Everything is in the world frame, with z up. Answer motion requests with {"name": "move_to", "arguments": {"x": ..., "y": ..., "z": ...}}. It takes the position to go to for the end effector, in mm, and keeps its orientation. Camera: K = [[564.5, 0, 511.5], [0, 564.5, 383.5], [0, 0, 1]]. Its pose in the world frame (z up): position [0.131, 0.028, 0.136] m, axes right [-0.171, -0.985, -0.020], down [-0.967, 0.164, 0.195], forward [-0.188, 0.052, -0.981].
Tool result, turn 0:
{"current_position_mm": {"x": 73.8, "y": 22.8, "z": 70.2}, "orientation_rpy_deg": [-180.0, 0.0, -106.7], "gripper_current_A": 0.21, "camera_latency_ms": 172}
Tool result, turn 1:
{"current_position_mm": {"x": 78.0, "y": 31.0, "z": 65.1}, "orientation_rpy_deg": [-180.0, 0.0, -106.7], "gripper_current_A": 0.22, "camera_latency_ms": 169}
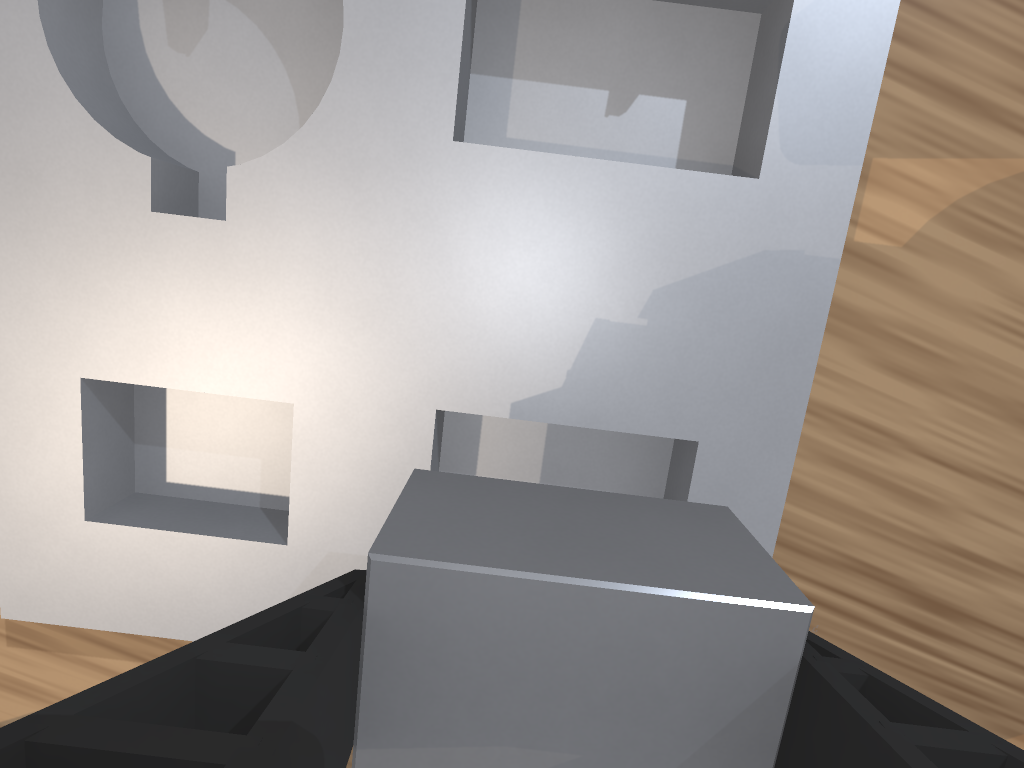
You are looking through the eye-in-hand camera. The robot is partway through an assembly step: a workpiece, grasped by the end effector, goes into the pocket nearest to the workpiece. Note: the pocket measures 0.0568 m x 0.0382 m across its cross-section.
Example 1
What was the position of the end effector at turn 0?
{"x": 73.8, "y": 22.8, "z": 70.2}
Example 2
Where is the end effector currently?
{"x": 78.0, "y": 31.0, "z": 65.1}
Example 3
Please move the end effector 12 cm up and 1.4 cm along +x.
{"name": "move_to", "arguments": {"x": 92.0, "y": 31.0, "z": 185.1}}
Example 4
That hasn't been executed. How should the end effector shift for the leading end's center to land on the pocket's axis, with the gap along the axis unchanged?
{"name": "move_to", "arguments": {"x": 79.8, "y": 29.5, "z": 65.1}}
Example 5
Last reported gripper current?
0.22 A
